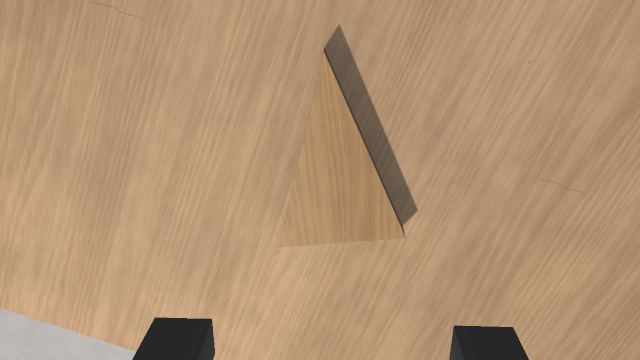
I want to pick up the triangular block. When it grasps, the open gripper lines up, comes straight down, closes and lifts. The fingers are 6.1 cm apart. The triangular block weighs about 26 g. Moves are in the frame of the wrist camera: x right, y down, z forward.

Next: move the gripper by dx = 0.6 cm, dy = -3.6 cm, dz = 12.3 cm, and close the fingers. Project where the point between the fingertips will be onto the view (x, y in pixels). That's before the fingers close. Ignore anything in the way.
[337, 189]

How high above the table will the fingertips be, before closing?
0.8 cm

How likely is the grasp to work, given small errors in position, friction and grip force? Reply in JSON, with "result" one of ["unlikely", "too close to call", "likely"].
{"result": "likely"}

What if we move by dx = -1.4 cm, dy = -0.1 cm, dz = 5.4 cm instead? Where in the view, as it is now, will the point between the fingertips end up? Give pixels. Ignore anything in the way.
[291, 289]

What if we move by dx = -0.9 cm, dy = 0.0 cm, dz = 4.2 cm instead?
[301, 299]

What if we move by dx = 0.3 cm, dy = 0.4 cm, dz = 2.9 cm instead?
[338, 321]
